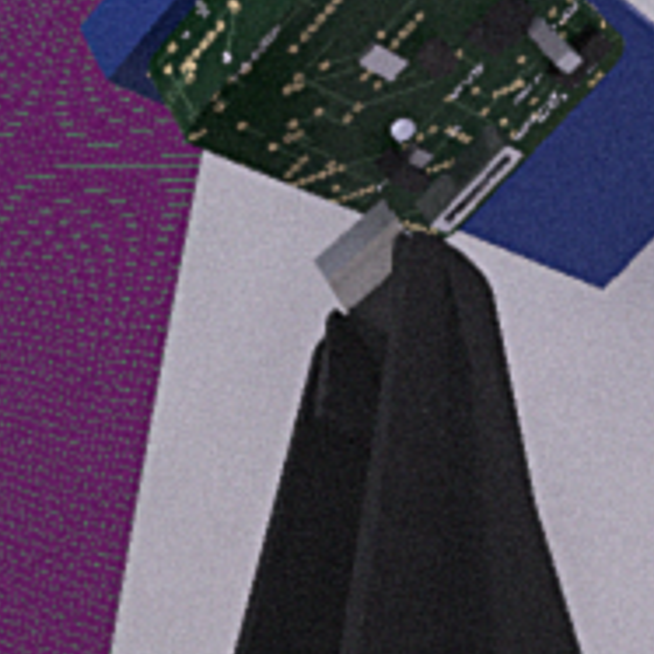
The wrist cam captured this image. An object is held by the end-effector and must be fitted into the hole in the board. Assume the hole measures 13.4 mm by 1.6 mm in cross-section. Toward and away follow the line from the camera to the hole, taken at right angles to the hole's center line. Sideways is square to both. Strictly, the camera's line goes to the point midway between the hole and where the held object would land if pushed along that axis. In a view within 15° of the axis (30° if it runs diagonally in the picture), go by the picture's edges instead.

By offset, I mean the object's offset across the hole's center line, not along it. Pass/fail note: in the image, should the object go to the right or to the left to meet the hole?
To the right

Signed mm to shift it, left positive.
-18.1 mm

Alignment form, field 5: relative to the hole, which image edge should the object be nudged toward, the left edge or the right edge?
Right edge

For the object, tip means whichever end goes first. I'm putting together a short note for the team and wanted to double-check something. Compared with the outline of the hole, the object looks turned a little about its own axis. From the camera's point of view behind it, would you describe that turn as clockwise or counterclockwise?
Clockwise

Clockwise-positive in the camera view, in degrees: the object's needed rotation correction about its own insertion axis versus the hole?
-8°

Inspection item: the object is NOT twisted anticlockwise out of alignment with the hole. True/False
True

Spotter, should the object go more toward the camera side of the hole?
No

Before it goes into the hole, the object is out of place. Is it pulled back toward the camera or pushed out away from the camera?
Pulled back

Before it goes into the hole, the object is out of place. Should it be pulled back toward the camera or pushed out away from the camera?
Pushed out

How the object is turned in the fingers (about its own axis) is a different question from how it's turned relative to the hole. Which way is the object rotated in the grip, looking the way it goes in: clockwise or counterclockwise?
clockwise
